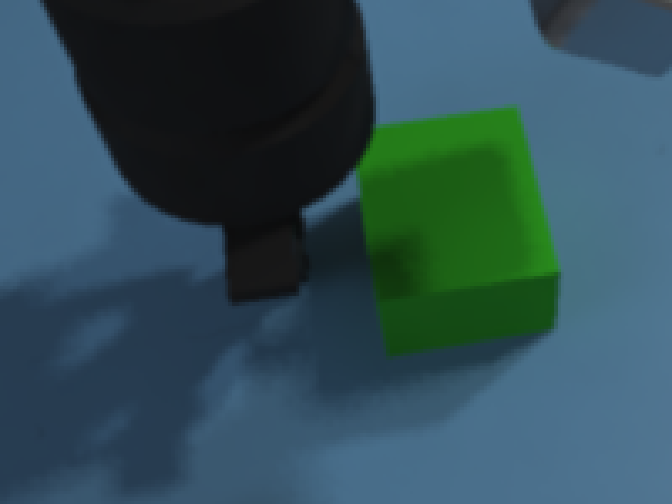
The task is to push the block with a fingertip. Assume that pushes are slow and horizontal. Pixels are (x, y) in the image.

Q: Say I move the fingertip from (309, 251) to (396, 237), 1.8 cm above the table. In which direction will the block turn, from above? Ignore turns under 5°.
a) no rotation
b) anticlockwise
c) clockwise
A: a

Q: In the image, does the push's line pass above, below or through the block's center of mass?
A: Through it

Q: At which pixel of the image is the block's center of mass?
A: (453, 230)

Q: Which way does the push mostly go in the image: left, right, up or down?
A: right
